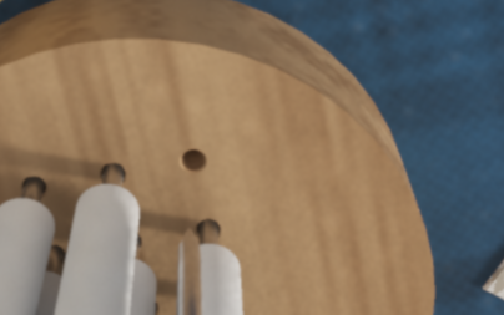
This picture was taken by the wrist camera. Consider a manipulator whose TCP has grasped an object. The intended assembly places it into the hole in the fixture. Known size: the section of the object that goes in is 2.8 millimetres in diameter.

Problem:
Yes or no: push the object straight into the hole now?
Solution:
Yes. It's lined up and straight, so slide it straight in.
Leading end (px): [189, 229]
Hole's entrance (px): [193, 161]
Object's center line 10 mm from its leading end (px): [189, 279]
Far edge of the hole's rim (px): [193, 171]
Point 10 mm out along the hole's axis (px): [192, 199]
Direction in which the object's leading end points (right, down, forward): [-0.01, -0.34, 0.94]
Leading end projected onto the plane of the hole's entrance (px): [190, 162]
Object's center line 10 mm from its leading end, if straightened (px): [188, 277]
